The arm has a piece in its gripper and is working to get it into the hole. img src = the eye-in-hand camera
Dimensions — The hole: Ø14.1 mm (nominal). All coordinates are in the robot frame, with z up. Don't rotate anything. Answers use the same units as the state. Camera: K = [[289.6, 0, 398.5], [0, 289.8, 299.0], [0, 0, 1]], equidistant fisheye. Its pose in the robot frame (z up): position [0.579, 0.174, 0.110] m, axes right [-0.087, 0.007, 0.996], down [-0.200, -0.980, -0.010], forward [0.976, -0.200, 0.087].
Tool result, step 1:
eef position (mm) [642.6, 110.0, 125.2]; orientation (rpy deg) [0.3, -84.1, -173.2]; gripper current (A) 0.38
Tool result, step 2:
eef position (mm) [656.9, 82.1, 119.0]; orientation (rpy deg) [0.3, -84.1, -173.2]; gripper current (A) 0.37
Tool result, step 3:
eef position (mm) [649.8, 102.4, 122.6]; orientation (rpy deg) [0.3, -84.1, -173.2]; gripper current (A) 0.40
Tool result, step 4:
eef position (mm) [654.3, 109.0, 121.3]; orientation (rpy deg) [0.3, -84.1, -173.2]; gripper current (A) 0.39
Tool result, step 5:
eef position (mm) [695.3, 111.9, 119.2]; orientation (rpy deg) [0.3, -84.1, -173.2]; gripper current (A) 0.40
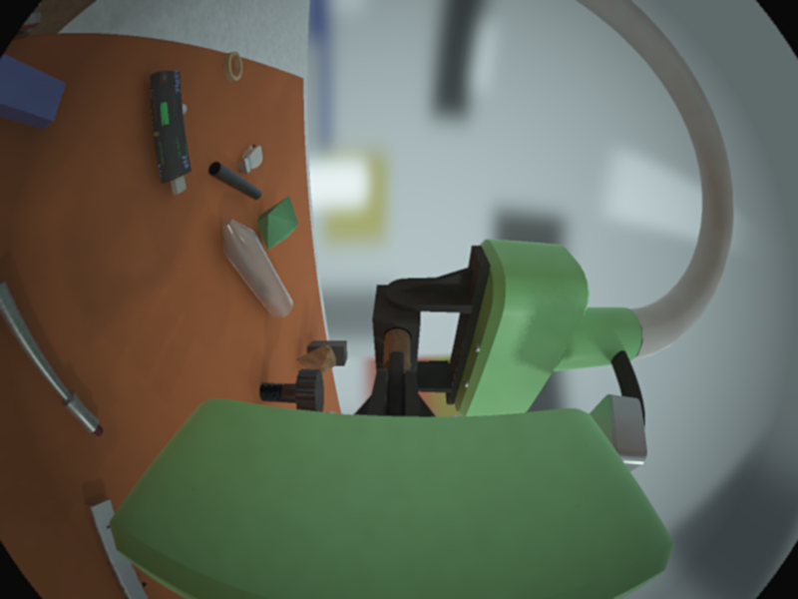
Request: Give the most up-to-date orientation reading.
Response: [0.3, -84.1, -173.2]
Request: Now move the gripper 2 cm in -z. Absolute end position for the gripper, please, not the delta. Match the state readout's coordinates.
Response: [695.3, 111.9, 99.2]
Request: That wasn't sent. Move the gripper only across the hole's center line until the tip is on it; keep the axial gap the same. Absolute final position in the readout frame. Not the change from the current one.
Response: [695.3, 111.9, 119.2]
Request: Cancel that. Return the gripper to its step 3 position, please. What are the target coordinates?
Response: [649.8, 102.4, 122.6]
